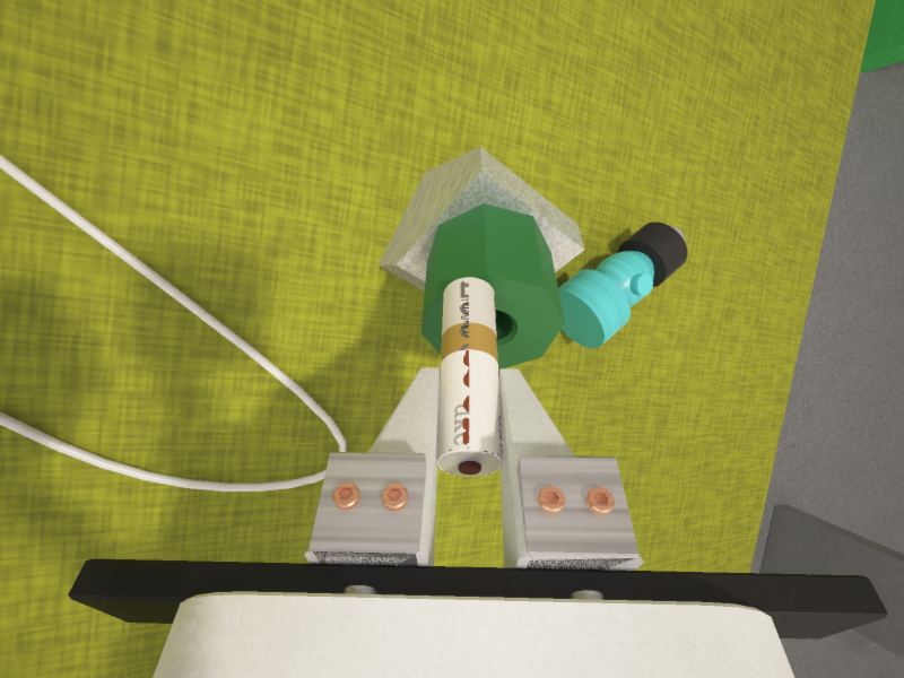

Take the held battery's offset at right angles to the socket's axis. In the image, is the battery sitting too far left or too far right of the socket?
Left

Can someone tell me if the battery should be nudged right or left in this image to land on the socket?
It should be nudged right.

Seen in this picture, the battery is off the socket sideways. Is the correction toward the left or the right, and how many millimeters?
Toward the right, 5.5 mm

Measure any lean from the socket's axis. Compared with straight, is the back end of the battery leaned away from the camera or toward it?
Away from the camera

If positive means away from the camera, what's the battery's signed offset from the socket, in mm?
-16.3 mm

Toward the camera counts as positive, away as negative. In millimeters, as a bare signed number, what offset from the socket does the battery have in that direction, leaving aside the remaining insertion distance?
16.3
